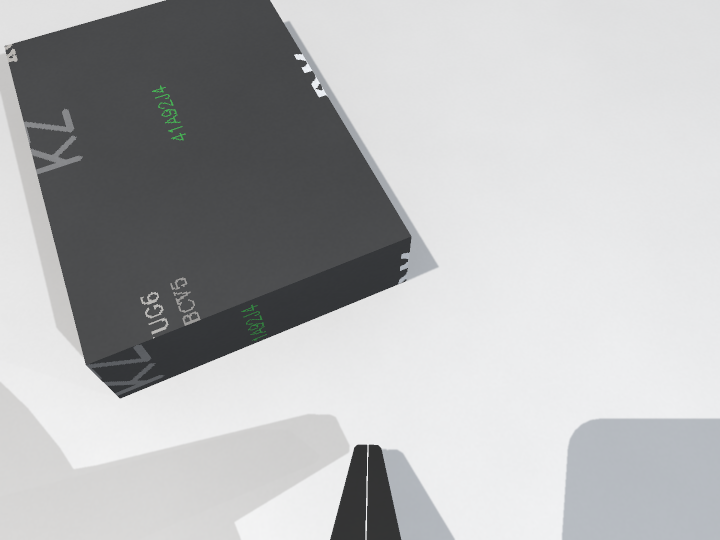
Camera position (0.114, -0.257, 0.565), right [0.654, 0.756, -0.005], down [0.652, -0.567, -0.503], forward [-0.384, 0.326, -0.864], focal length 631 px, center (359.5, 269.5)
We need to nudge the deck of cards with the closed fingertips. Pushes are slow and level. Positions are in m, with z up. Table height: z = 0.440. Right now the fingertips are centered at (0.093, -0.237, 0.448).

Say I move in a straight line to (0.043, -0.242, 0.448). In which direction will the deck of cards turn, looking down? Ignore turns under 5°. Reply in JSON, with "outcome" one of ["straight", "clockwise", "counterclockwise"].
{"outcome": "clockwise"}

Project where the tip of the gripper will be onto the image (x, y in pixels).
(199, 290)
